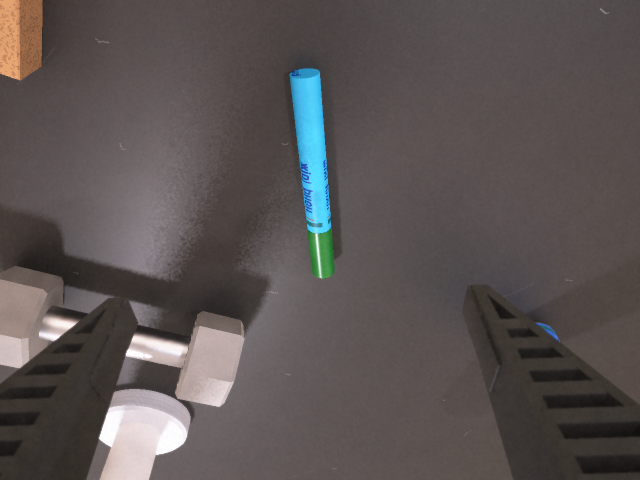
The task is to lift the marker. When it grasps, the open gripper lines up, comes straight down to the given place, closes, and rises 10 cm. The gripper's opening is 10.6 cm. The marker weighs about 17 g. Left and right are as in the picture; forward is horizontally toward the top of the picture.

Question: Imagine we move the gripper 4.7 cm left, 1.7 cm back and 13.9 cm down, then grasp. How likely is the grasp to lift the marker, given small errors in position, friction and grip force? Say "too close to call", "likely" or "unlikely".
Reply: unlikely

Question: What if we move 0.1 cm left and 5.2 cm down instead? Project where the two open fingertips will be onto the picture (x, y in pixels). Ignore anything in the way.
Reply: [171, 217] and [428, 207]

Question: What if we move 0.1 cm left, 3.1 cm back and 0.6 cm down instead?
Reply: [158, 356] and [442, 347]
